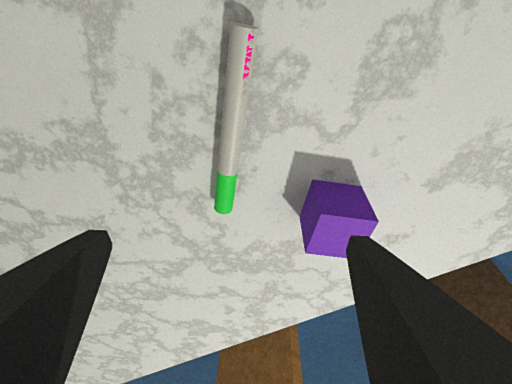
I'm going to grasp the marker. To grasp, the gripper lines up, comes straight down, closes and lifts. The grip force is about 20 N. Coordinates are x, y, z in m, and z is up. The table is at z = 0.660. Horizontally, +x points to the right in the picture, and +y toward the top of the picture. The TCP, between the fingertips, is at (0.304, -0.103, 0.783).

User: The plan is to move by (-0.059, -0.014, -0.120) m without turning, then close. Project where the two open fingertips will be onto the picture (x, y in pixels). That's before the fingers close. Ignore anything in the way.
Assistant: (109, 130) and (224, 132)

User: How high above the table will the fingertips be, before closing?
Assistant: 0.002 m

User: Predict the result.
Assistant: A finger hits the marker on the way in.

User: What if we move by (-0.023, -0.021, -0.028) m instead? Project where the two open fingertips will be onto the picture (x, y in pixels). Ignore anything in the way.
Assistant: (101, 224) and (277, 228)

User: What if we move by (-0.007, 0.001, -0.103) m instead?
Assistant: (168, 120) and (298, 123)

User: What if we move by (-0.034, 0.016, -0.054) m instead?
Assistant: (78, 131) and (255, 134)

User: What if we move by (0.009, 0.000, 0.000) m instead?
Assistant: (135, 237) and (373, 243)
